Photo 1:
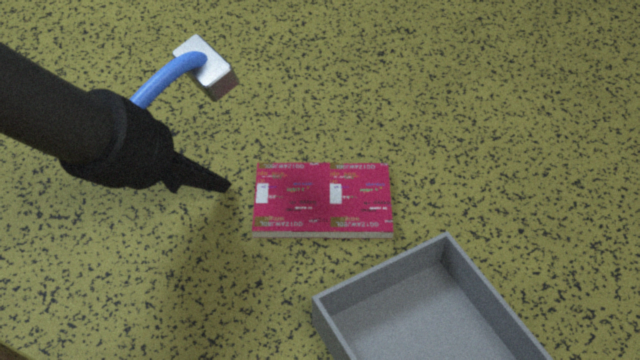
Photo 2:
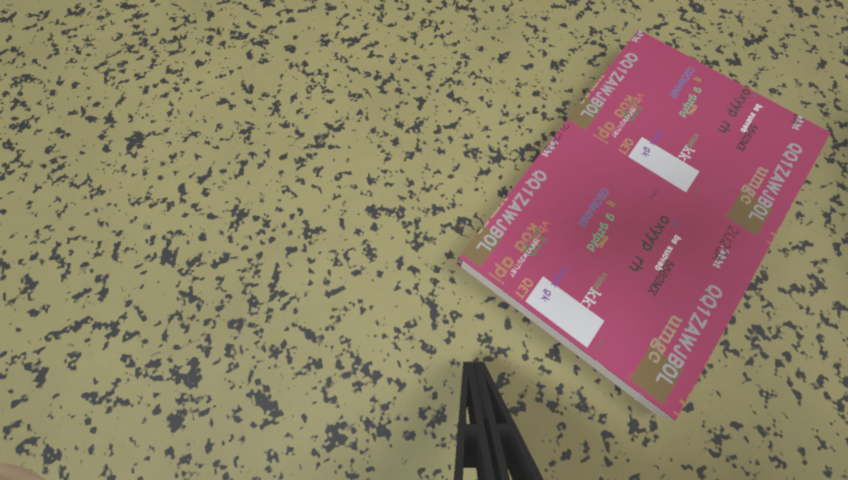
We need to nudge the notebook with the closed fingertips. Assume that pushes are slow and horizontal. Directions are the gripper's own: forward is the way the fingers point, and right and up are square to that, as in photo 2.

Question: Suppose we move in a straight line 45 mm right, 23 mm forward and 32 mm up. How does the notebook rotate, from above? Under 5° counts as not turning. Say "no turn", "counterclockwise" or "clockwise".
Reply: no turn

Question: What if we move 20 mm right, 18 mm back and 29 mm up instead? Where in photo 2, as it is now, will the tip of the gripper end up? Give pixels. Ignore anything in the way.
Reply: [563, 331]
